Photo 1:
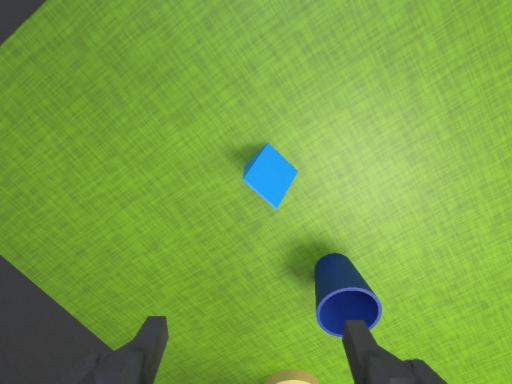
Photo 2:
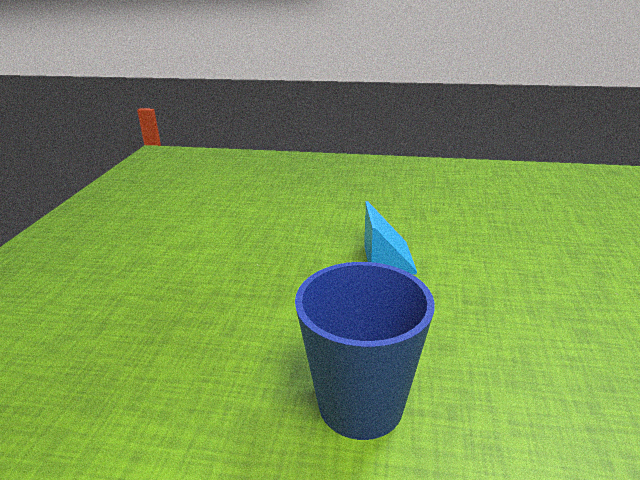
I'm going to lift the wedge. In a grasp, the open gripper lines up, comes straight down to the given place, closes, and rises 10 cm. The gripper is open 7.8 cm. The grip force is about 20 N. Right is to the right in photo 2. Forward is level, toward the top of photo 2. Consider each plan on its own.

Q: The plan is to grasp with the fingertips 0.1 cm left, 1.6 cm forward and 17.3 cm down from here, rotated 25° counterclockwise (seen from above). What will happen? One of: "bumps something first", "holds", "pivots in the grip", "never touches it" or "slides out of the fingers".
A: never touches it

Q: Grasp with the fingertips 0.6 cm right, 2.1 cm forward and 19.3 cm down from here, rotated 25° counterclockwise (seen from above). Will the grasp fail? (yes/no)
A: yes

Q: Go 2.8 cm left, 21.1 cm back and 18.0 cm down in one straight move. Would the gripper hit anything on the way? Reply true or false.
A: true

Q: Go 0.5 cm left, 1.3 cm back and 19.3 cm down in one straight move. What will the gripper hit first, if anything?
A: Nothing

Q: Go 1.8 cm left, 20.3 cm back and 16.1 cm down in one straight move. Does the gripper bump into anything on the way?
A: Yes.
